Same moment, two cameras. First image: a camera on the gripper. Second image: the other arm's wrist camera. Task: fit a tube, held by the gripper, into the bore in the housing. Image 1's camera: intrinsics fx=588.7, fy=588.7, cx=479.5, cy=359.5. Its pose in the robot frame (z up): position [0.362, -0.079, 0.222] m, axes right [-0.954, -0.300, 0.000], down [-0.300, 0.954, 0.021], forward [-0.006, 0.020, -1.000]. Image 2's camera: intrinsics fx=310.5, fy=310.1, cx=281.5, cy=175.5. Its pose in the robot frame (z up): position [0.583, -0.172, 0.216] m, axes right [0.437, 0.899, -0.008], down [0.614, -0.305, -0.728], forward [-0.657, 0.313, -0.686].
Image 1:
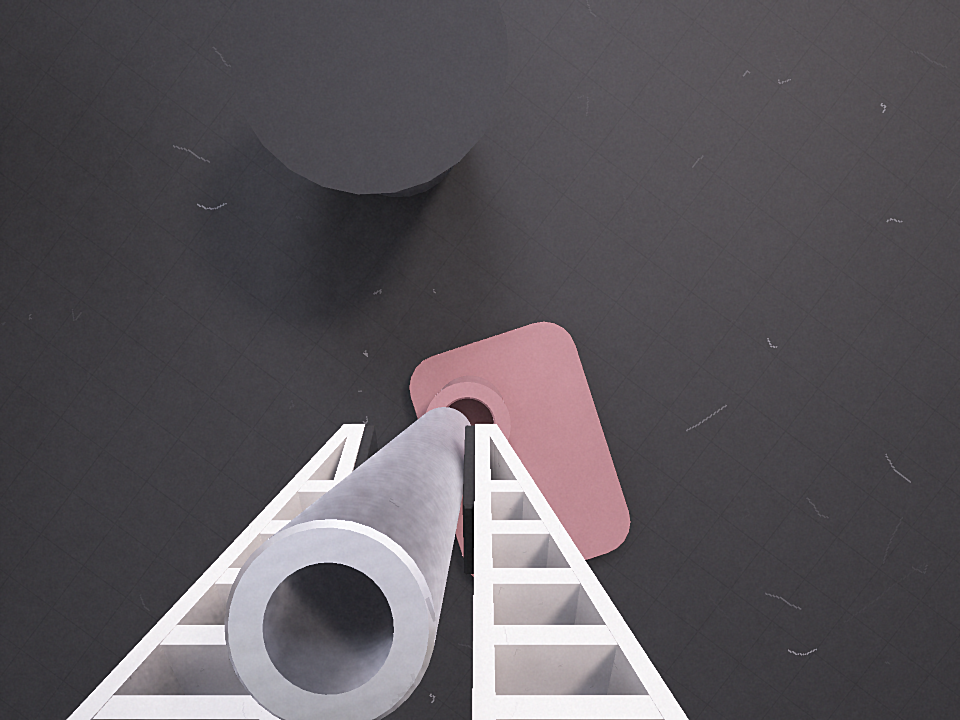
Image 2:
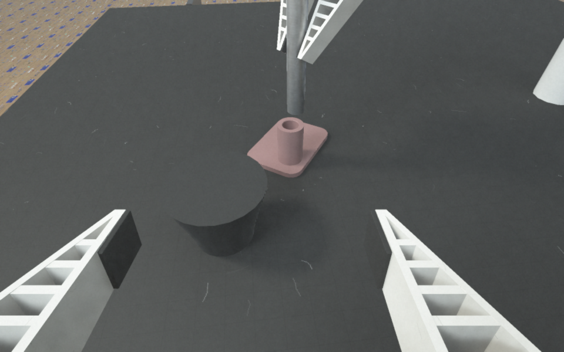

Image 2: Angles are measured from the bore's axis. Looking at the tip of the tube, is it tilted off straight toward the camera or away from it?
Away
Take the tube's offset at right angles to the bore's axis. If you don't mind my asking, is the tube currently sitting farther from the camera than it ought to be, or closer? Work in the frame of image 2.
closer
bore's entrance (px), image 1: [467, 425]
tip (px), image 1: [443, 436]
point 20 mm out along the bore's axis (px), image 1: [465, 435]
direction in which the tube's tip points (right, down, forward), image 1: [0.01, 0.01, 1.00]
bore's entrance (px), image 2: [290, 124]
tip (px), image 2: [295, 110]
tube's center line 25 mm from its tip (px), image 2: [296, 85]
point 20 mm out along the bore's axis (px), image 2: [290, 106]
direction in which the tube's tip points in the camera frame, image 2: [0.02, 0.71, 0.71]
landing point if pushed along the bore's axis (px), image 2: [295, 126]
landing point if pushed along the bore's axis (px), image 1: [447, 427]
